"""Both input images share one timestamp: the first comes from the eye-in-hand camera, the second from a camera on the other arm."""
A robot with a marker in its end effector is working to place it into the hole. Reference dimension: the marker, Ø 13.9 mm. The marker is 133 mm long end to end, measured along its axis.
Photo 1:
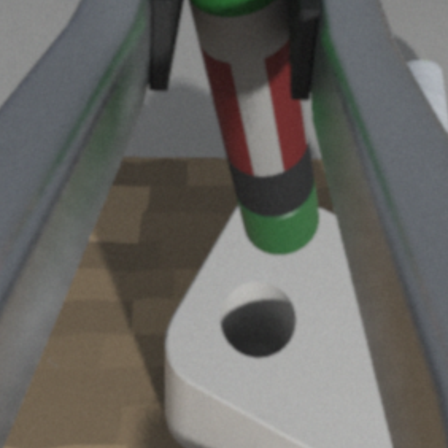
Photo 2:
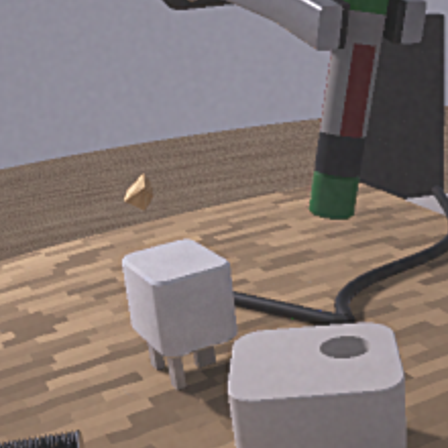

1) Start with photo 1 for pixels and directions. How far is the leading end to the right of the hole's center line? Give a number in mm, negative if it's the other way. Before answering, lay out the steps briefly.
Leading end at (281, 222), hole at (258, 318)
Gap along the axis ≈ 43.6 mm
Pushed straight in, it lands at (264, 328)
Its miss has a component of 7.8 px to the right
Scale that way ≈ 4.64 px/mm
Offset = 7.8 / 4.64 = 1.7 mm
Answer: 1.7
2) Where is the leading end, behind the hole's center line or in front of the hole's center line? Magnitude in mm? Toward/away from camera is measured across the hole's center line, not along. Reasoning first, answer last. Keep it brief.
Photo 1: leading end at (281, 222), hole at (258, 318)
Photo 2: leading end at (331, 215), hole at (345, 346)
Let g be the gap along the axis, d the offset away from photo 1's camera, and s the offset to the right in photo 1
s ≈ 1.7 mm
In photo 1 it looks 16.4 mm out along the axis: 0.41 g + 0.91 d - 0.01 s = 16.4
In photo 2 it looks 39.9 mm out along the axis: 0.9 g - 0.41 d - 0.14 s = 39.9
Solving: g = 43.8 mm, d = -1.7 mm
Answer: in front, 1.7 mm
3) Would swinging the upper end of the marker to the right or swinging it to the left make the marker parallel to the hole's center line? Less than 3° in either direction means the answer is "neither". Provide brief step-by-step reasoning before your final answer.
Leading end at (281, 222)
50 mm back along its center line: (246, 36)
If it were straight, that would be at (311, 41)
The difference has a component of 65.0 px to the left
At about 6.91 px/mm, that's 65.0 / 6.91 = 9.4 mm
Its upper end leans asin(9.4 / 50) = 11° that way, so its leading end points to the right
Answer: right
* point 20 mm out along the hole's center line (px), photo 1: (265, 273)
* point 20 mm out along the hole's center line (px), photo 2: (342, 288)
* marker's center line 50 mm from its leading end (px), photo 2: (355, 50)
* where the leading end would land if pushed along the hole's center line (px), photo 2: (338, 345)
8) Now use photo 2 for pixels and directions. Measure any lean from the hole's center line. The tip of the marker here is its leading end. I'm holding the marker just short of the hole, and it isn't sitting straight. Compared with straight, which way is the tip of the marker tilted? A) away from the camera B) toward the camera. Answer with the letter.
B
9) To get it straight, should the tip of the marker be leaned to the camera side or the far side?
Lean it 4° to the far side.
